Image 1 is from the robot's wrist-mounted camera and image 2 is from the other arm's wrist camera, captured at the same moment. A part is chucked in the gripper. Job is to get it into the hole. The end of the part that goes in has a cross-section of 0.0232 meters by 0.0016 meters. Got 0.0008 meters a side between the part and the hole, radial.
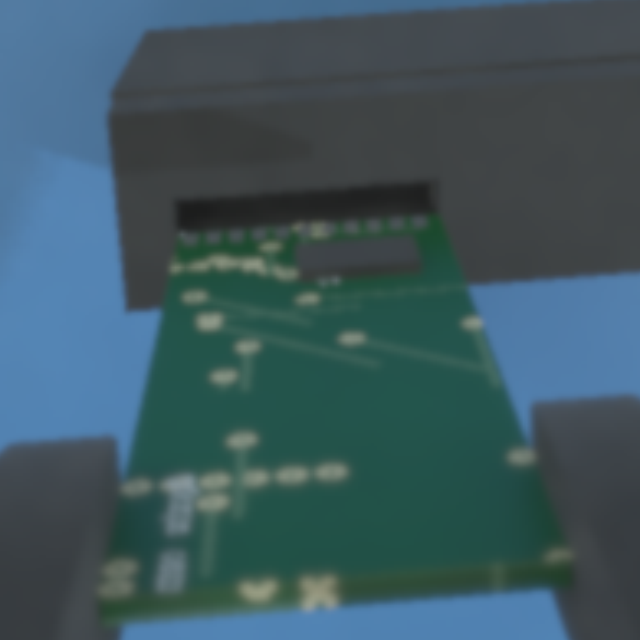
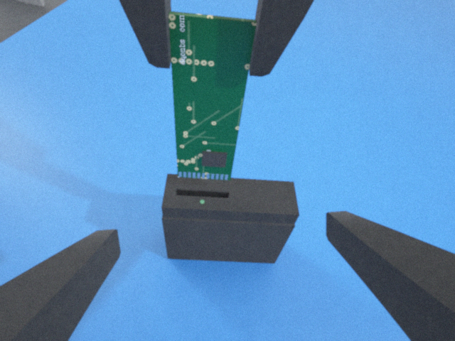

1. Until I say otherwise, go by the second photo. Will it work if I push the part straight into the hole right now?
Yes. It's lined up and straight, so push it straight in.
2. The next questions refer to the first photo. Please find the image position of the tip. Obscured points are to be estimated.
(310, 233)
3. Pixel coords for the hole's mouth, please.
(305, 208)
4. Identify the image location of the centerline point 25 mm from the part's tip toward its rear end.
(316, 318)
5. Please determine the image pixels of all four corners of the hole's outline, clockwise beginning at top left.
(173, 202), (434, 182), (436, 215), (176, 235)
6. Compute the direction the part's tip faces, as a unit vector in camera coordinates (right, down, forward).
[-0.04, -0.20, 0.98]
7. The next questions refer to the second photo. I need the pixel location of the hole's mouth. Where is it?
(202, 193)
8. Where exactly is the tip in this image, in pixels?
(204, 177)
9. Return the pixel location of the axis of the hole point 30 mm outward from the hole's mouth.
(205, 149)
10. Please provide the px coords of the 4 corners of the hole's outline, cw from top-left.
(176, 189), (229, 192), (229, 197), (175, 194)
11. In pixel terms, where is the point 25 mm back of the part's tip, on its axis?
(206, 136)
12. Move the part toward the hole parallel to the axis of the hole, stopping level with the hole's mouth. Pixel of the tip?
(203, 192)
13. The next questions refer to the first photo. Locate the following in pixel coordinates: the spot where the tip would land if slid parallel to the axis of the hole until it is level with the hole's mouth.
(308, 202)
